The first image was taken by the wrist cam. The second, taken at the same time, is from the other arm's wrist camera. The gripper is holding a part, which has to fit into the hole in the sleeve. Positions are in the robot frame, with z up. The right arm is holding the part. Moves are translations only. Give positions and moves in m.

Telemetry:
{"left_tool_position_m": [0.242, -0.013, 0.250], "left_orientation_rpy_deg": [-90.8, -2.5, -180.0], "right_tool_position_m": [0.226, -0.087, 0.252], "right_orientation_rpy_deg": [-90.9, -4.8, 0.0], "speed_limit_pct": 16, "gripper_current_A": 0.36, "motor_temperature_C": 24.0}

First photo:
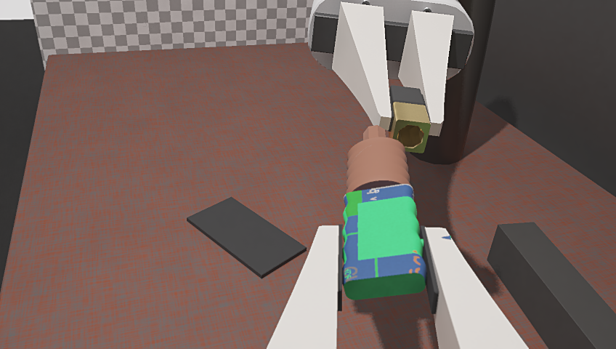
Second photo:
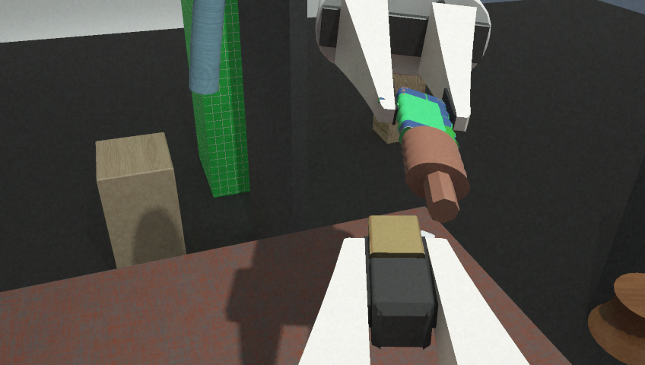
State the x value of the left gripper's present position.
0.242 m
